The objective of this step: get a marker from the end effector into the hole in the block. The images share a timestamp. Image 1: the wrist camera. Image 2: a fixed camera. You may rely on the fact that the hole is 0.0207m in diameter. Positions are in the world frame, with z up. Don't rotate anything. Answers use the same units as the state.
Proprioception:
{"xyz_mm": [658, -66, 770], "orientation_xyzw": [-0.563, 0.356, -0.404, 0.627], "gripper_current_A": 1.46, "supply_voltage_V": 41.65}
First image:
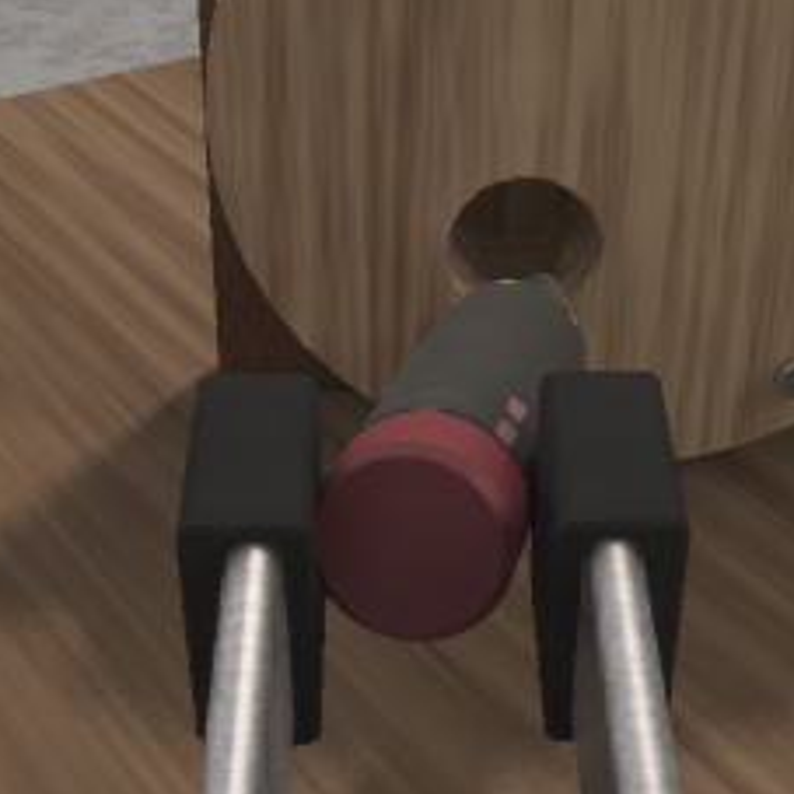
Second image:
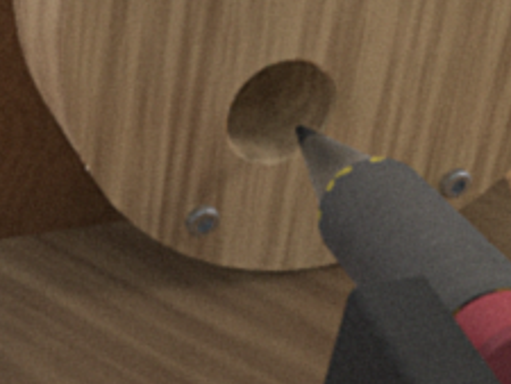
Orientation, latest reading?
[-0.563, 0.356, -0.404, 0.627]
